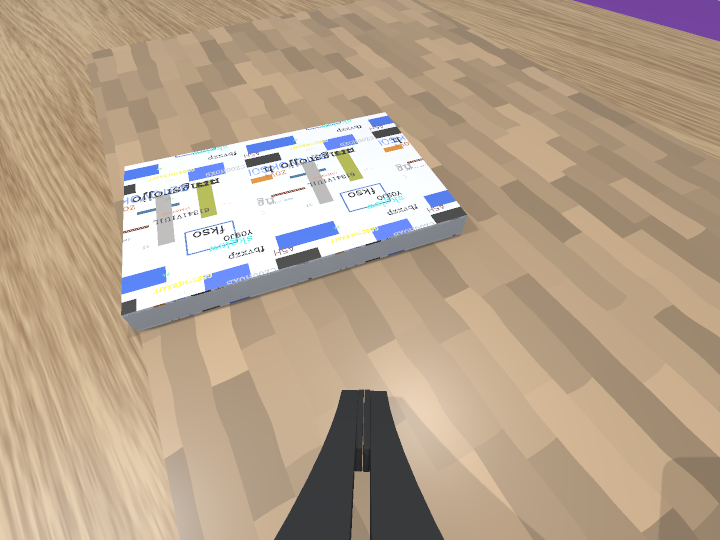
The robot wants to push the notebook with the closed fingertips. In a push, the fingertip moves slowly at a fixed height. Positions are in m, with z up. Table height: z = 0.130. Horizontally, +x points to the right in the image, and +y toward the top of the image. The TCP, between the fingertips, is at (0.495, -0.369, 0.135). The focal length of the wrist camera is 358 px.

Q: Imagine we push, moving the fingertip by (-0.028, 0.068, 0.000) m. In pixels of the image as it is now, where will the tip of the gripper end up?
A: (299, 239)

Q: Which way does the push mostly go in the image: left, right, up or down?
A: up

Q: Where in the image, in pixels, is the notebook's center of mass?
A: (287, 199)

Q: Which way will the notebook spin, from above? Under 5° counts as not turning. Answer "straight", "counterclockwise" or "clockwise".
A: straight

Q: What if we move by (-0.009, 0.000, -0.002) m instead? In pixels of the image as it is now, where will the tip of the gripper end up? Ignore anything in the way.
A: (337, 400)

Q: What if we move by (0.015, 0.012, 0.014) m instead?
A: (412, 344)

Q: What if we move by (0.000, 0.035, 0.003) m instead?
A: (363, 301)
